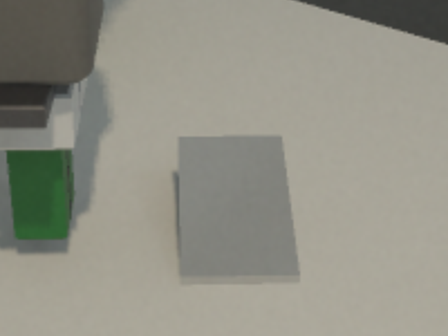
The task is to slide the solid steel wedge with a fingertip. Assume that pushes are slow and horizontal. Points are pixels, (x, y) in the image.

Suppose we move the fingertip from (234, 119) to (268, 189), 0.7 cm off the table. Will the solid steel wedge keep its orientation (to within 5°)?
No.
